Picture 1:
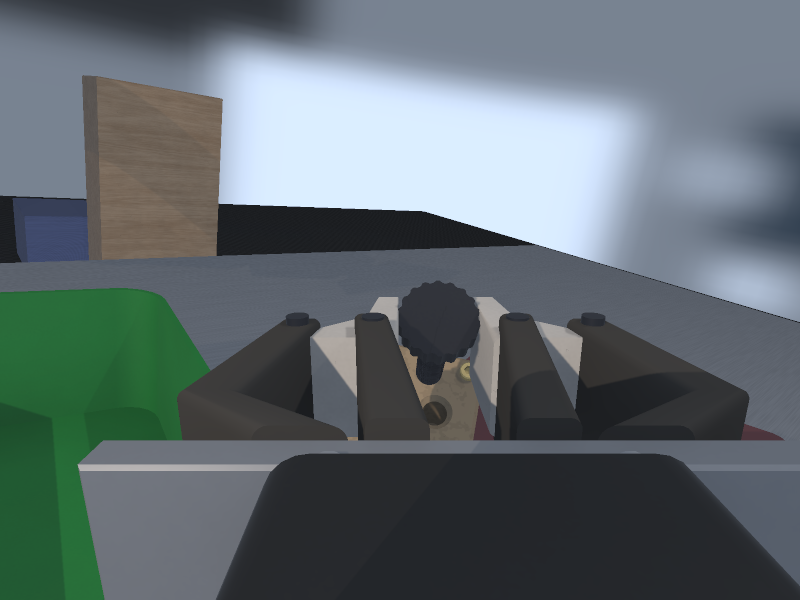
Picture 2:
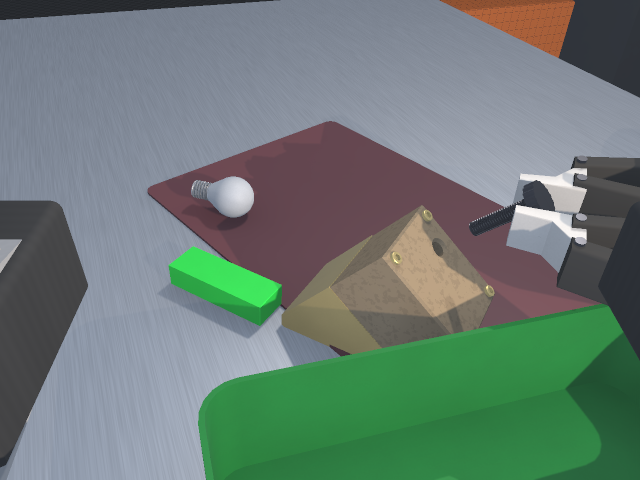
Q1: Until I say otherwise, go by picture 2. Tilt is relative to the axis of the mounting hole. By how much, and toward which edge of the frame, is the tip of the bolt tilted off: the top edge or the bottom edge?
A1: 5° toward the top edge
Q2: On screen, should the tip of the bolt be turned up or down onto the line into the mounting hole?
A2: down
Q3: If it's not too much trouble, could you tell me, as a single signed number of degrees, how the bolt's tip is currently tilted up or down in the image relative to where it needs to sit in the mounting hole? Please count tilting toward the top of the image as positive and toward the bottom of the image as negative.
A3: +5°
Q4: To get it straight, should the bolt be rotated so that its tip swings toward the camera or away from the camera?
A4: Away from the camera
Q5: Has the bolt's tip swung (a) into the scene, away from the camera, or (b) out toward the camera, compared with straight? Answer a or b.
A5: b
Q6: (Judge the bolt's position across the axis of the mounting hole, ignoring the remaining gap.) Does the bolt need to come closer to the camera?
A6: No.
